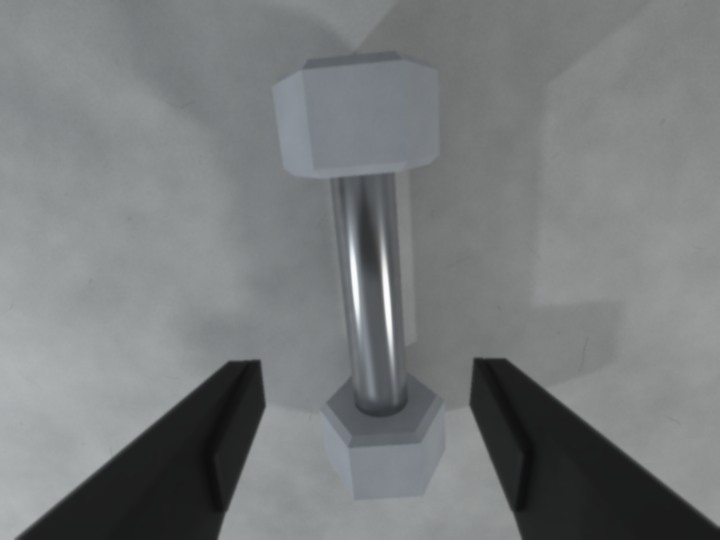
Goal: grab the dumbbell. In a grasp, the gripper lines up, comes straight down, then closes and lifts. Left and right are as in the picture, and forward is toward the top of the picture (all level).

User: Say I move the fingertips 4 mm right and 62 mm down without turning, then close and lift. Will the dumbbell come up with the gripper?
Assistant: Yes.
